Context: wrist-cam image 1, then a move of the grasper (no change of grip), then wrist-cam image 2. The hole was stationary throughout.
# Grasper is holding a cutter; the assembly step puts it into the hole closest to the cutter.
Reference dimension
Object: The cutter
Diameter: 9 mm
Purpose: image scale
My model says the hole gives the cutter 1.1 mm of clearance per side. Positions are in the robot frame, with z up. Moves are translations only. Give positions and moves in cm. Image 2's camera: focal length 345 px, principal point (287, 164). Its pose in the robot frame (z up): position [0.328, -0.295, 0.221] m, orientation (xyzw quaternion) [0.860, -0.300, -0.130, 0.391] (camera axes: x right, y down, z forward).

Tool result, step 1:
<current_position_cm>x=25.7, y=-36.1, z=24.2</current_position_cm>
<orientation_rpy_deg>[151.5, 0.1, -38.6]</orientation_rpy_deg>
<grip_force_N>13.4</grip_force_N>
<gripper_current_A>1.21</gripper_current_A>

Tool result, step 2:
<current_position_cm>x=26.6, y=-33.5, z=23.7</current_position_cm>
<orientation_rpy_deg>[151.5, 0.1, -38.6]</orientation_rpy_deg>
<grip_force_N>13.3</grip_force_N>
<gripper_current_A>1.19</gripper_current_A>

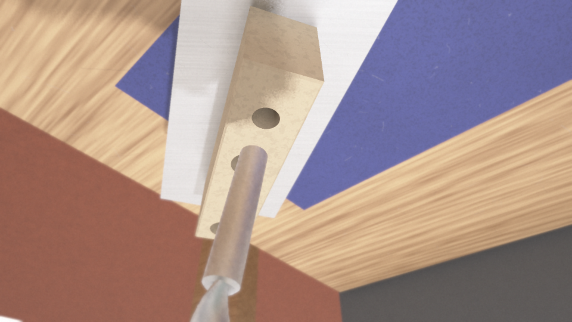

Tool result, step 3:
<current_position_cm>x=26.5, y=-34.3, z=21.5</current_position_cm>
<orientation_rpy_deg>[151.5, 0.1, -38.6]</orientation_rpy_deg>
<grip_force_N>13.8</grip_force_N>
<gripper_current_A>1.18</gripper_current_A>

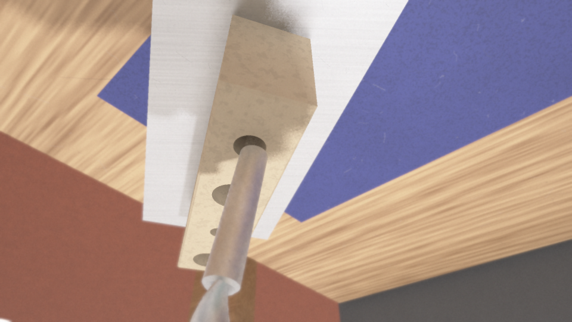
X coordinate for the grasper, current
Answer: 26.5 cm
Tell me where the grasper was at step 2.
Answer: x=26.6, y=-33.5, z=23.7
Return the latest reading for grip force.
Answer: 13.8 N
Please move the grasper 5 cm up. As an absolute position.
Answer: x=26.5, y=-34.3, z=26.5
